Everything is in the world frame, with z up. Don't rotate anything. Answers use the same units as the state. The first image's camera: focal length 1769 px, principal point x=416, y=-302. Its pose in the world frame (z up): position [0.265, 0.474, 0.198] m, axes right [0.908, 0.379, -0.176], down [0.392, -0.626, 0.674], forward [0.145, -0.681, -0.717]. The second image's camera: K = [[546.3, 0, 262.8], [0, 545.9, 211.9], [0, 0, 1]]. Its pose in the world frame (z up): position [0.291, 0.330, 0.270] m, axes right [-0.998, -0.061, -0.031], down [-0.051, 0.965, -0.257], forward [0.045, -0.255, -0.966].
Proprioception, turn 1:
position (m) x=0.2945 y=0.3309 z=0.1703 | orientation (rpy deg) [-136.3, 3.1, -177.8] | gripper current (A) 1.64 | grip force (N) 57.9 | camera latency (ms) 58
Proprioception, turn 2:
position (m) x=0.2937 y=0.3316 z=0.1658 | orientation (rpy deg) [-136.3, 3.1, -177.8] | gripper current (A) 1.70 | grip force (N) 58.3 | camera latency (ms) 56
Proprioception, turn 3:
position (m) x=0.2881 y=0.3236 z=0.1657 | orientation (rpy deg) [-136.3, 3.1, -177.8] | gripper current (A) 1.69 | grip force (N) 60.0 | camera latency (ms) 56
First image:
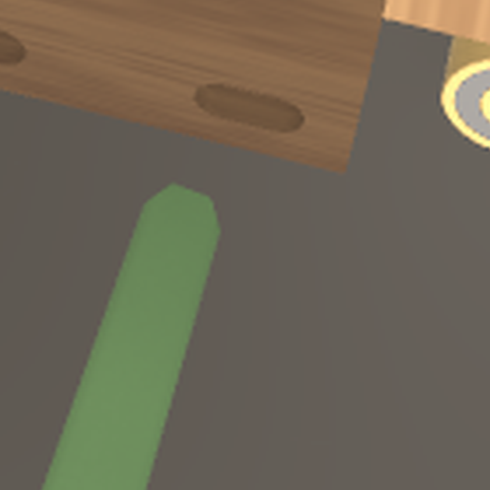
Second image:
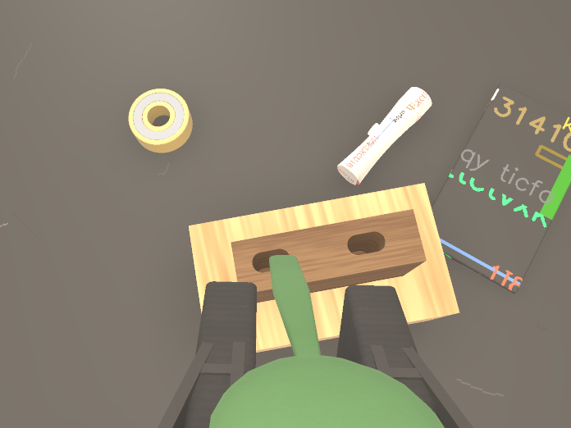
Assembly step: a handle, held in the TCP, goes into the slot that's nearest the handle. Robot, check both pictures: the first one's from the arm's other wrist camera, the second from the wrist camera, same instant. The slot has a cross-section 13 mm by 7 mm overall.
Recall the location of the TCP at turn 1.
x=0.2945 y=0.3309 z=0.1703
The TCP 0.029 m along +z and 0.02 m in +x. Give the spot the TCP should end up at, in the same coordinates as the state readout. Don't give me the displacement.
x=0.3081 y=0.3236 z=0.1947
